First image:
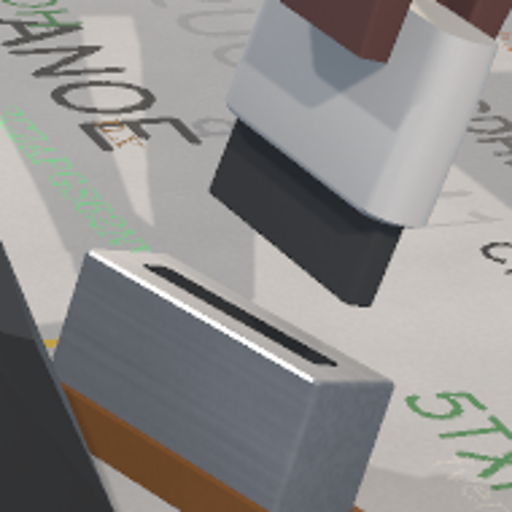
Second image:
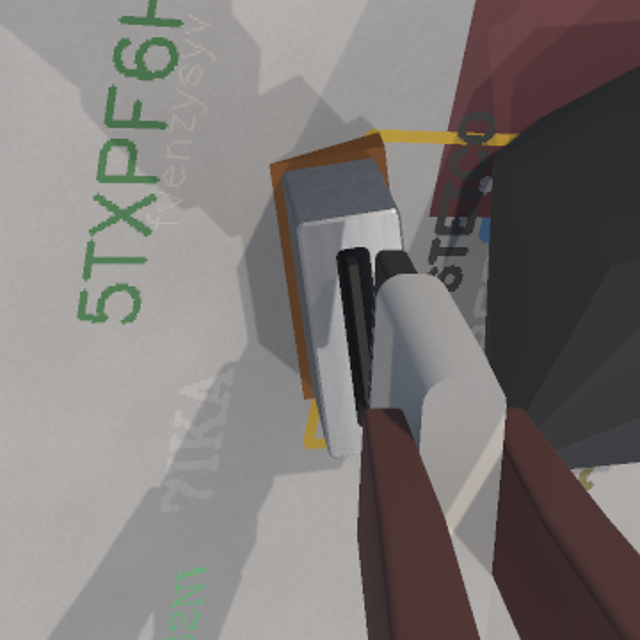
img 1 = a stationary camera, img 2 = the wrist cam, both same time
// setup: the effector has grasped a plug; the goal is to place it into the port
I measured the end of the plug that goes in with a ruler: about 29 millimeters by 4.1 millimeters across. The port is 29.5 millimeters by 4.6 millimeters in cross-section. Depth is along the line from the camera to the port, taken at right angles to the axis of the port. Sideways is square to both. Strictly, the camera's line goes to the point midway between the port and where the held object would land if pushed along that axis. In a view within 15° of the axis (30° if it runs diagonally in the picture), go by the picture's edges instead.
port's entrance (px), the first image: (238, 313)
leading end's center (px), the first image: (287, 248)
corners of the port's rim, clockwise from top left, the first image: (138, 264), (165, 265), (342, 366), (315, 365)
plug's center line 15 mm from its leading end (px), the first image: (336, 125)
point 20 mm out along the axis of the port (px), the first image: (292, 148)
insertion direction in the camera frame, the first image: [-0.30, 0.92, 0.26]
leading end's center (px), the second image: (385, 353)
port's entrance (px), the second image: (363, 340)
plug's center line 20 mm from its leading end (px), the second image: (425, 449)
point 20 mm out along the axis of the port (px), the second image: (396, 439)
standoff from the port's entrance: 9.9 mm
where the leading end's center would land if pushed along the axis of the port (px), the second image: (369, 308)
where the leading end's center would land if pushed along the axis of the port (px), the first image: (259, 330)
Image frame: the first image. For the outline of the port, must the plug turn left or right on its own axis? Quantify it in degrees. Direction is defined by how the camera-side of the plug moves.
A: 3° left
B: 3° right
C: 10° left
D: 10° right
D
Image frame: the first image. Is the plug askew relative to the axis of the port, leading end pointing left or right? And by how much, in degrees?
4° left
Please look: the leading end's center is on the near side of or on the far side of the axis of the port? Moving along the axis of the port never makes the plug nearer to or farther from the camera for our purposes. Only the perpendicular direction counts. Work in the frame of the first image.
near side
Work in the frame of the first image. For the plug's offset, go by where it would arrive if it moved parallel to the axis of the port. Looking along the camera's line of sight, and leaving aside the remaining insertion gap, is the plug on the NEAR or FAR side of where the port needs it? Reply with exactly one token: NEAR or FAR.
NEAR
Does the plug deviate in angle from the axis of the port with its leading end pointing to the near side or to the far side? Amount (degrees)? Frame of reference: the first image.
4° to the far side
